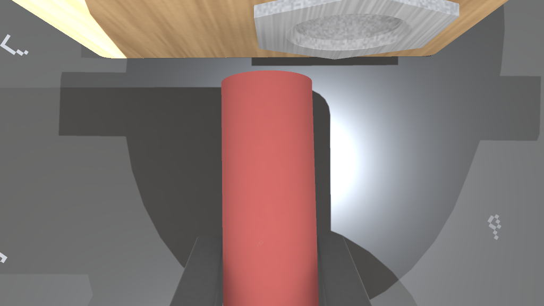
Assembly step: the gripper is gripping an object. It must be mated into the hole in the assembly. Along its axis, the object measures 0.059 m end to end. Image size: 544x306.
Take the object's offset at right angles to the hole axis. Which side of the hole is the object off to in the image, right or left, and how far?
Left, 13.9 mm
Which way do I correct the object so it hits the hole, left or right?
right
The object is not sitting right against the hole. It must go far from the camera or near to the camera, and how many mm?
Near to the camera, by 2.9 mm.
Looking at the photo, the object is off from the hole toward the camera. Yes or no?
No
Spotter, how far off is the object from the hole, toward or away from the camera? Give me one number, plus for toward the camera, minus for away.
-2.9 mm
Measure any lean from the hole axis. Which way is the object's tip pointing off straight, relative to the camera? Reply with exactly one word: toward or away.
away
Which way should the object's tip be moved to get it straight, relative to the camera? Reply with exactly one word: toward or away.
toward
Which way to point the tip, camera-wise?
Toward the camera.
